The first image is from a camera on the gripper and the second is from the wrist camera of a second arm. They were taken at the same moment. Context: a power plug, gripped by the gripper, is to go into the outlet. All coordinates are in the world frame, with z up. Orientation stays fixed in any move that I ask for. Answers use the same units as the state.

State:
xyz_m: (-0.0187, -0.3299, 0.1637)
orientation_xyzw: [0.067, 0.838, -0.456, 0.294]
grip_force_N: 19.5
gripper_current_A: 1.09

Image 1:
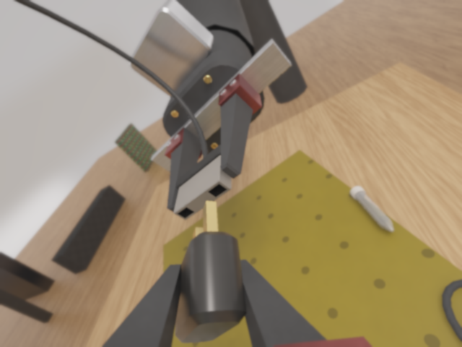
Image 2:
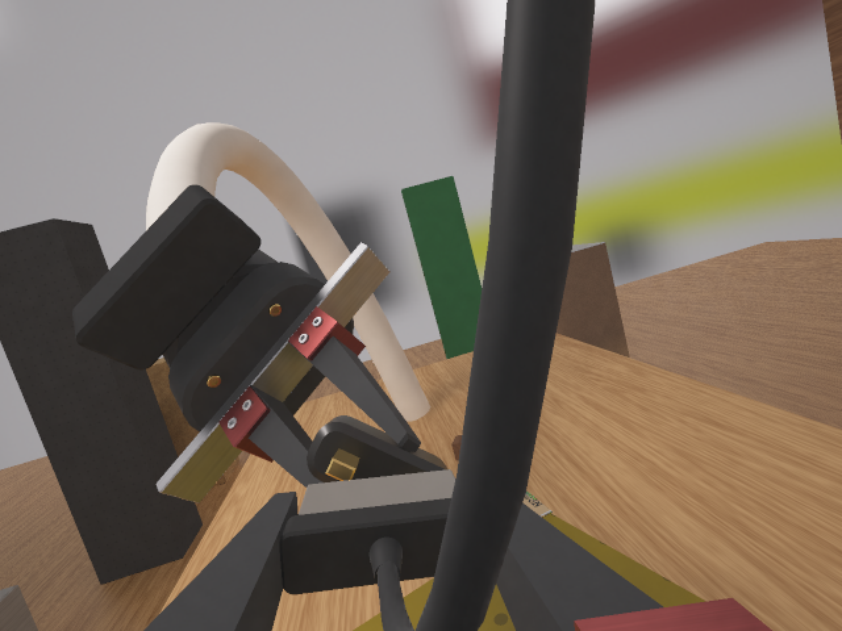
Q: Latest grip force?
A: 19.5 N
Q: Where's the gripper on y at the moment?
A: -0.3299 m
